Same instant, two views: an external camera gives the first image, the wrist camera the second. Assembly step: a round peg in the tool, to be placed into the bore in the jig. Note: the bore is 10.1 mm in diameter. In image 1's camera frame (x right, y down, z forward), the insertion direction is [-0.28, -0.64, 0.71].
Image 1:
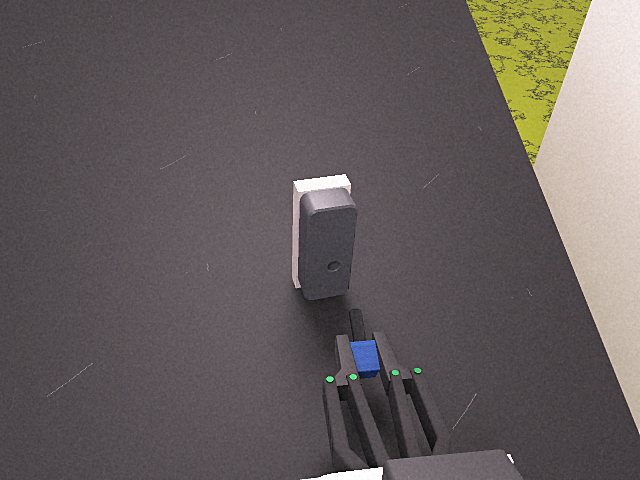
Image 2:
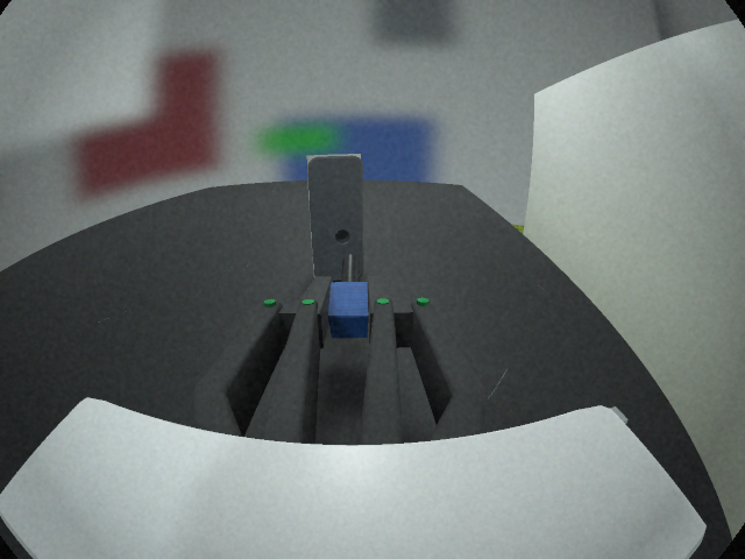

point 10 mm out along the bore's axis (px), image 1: (337, 275)
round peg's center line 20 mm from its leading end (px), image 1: (359, 336)
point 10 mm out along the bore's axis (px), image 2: (343, 241)
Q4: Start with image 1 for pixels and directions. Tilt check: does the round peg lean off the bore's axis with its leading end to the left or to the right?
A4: right
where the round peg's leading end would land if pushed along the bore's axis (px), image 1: (334, 265)
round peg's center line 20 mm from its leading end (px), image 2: (350, 284)
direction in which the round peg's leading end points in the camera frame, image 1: [-0.12, -0.87, 0.48]
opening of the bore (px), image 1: (333, 266)
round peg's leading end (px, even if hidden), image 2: (350, 259)
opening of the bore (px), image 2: (342, 237)
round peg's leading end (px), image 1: (354, 310)
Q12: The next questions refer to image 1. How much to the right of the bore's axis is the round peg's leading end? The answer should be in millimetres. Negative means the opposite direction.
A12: 1.1
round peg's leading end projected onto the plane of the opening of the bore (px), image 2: (343, 236)
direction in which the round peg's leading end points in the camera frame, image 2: [-0.02, -0.69, 0.72]
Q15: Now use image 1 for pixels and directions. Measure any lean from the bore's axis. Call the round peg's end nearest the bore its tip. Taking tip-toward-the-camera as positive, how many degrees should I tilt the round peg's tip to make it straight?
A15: -15.6 degrees
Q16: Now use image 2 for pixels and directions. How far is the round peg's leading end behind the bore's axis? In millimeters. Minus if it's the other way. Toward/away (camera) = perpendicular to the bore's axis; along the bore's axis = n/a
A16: -0.5
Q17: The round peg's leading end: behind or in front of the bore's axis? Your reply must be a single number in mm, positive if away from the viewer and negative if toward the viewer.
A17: -0.5
